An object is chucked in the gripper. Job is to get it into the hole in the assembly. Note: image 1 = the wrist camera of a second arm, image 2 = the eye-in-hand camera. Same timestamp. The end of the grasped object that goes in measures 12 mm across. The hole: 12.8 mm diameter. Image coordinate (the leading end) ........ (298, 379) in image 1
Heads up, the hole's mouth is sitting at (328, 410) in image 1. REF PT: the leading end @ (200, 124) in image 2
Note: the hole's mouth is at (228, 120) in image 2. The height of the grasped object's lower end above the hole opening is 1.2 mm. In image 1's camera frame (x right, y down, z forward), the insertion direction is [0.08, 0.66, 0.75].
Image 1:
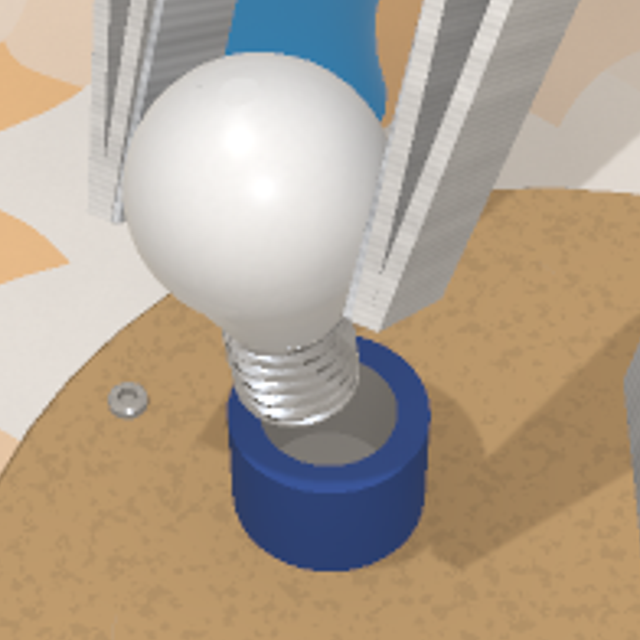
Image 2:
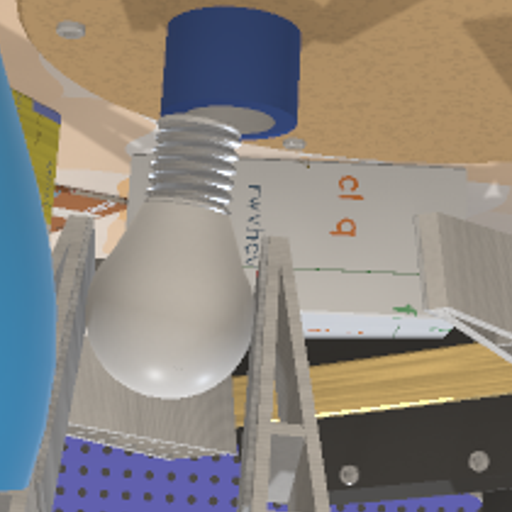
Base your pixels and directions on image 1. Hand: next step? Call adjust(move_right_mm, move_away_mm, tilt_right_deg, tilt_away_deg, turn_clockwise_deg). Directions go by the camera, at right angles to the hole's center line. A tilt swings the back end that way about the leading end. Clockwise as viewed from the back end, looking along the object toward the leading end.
adjust(2.8, -2.8, 6, 1, 0)
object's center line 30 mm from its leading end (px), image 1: (251, 154)
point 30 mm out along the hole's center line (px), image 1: (328, 183)
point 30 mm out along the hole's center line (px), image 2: (214, 339)
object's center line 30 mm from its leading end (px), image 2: (165, 344)
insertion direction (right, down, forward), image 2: [0.06, -0.98, 0.16]
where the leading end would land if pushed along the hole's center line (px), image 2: (201, 116)
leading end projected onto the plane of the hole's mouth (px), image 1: (298, 386)

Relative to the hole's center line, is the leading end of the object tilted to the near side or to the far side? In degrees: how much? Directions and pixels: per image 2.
near side, 4°
